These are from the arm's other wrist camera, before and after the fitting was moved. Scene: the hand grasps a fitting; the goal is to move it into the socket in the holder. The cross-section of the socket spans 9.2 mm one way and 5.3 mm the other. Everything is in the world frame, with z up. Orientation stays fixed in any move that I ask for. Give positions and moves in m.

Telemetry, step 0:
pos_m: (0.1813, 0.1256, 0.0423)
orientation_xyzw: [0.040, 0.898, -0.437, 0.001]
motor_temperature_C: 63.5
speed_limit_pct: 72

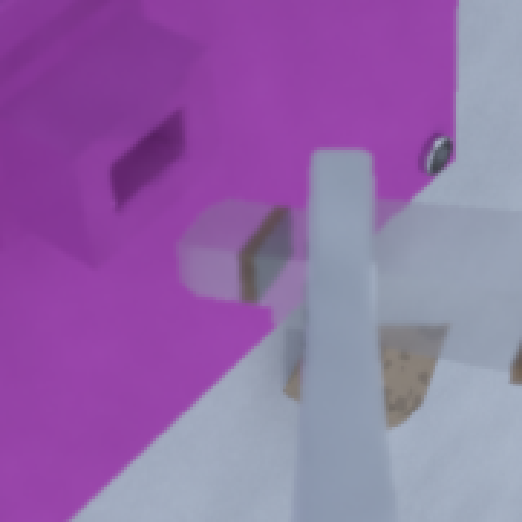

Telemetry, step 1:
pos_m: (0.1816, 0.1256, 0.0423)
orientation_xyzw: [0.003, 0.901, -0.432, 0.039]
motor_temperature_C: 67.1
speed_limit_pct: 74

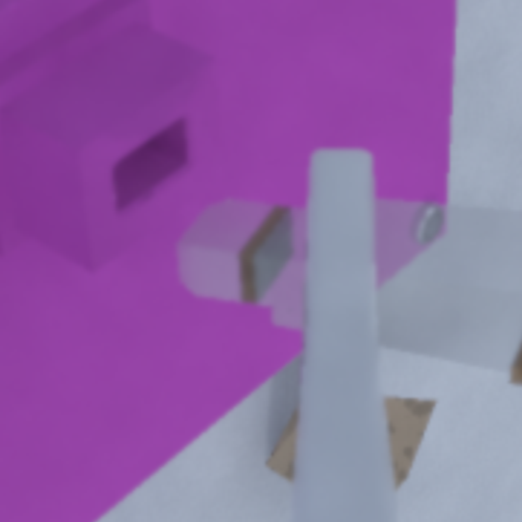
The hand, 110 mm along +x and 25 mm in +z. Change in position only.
(0.1100, 0.0000, 0.0250)
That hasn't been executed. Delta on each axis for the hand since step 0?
(0.0003, 0.0000, 0.0000)
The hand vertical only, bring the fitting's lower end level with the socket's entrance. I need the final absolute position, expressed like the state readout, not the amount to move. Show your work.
Now at (0.1816, 0.1256, 0.0423)
Move by (0.0000, 0.0000, -0.0085)
x: 0.1816 + 0.0000 = 0.1816
y: 0.1256 + 0.0000 = 0.1256
z: 0.0423 - 0.0085 = 0.0338
So: (0.1816, 0.1256, 0.0338)
